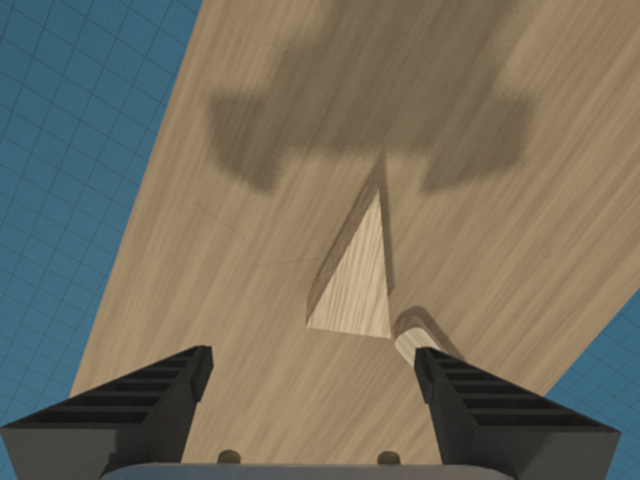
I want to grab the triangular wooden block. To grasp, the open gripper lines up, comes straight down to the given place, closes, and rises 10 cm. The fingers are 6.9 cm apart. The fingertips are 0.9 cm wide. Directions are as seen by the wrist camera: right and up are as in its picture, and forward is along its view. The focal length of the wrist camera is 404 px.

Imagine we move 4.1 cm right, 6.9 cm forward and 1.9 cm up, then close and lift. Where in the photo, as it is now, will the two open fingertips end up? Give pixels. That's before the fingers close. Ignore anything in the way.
(327, 281) and (461, 282)

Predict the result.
A finger hits the triangular wooden block on the way in.
